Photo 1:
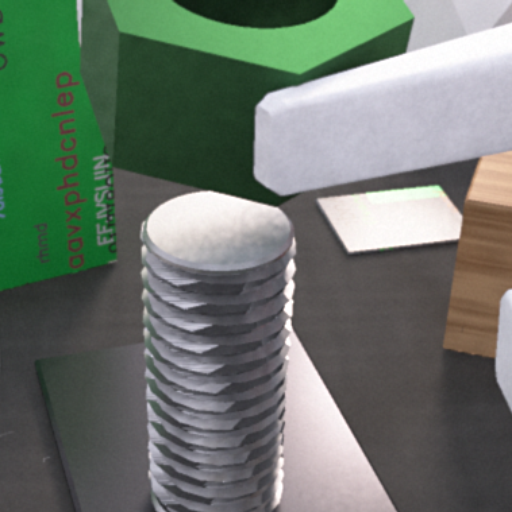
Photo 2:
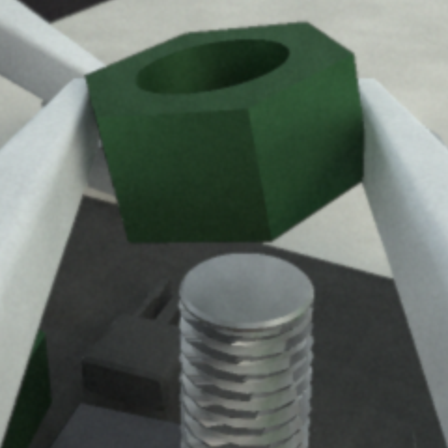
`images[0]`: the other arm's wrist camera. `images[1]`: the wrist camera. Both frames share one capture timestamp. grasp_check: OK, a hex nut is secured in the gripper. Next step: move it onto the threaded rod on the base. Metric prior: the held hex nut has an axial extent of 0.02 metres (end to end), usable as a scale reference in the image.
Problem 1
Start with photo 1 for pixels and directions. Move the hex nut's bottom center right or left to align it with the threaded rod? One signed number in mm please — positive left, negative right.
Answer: 1
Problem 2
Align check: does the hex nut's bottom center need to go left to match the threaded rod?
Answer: yes
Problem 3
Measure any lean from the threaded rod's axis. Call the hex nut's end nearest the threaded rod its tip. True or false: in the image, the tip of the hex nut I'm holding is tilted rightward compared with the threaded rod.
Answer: False
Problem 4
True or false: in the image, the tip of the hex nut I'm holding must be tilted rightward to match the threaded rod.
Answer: True
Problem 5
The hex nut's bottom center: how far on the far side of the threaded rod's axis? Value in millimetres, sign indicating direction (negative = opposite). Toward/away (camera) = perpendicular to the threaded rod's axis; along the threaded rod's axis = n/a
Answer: -2
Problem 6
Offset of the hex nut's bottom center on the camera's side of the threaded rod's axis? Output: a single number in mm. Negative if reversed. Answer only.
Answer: 2
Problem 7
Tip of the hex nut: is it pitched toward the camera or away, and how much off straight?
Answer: Away, 9°
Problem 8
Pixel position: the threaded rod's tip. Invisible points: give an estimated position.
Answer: (218,226)
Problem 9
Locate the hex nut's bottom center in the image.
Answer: (230,110)
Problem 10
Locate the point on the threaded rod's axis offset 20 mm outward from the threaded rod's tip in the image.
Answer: (220,104)
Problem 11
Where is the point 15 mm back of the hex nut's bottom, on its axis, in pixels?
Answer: (242,15)
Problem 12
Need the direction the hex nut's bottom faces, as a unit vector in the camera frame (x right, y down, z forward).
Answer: [-0.12, 0.69, 0.71]
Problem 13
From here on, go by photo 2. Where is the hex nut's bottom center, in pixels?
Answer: (234,182)
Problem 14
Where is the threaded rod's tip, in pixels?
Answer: (246,285)
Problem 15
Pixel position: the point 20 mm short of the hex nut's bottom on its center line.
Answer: (212,67)
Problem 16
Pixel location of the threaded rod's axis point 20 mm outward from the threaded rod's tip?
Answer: (247,181)
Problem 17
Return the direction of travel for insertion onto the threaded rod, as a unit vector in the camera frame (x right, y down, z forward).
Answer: [0.00, 0.92, 0.38]
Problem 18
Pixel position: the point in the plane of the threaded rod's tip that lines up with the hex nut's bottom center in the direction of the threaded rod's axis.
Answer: (234,286)
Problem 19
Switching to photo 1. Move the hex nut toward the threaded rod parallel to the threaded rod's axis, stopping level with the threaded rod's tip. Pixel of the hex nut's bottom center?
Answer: (227,231)
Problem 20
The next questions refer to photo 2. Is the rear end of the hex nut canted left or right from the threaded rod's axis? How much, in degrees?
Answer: left, 10°
